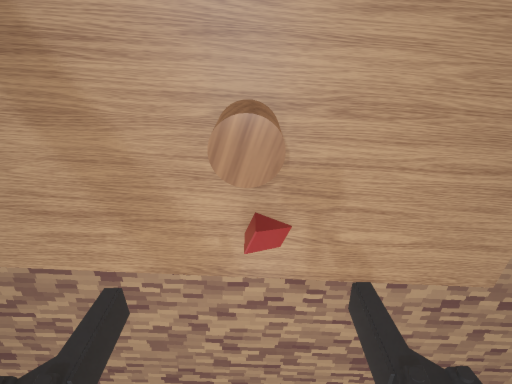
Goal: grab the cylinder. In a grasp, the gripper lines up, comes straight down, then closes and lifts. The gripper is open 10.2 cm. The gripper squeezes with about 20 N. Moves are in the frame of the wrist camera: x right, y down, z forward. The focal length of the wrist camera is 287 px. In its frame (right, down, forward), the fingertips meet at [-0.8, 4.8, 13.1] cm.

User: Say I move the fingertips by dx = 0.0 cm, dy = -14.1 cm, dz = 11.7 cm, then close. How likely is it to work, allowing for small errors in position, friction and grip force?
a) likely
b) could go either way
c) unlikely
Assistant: c

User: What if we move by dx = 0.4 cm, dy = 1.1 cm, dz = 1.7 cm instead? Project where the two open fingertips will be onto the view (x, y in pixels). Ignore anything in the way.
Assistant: [149, 309] and [346, 304]

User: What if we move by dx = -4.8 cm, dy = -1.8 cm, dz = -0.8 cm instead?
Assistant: [7, 264] and [244, 259]
